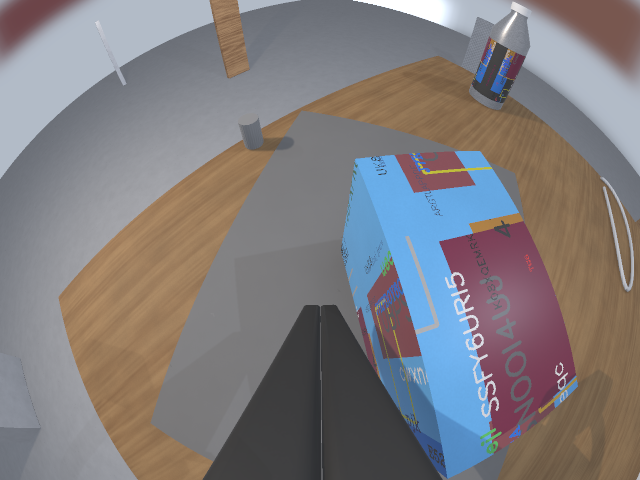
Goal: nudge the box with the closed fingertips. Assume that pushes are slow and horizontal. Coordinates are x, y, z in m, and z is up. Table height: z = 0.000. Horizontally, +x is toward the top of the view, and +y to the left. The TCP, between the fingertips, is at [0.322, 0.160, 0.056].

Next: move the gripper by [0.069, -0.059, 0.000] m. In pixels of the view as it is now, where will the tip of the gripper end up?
[418, 192]

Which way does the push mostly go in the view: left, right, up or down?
up

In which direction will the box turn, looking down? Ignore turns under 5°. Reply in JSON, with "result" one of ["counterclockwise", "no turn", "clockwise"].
{"result": "clockwise"}

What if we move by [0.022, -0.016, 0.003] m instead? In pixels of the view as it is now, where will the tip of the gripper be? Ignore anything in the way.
[354, 265]

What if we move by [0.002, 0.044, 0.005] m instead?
[223, 304]

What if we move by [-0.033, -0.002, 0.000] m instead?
[325, 387]

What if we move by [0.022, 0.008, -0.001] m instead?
[303, 269]
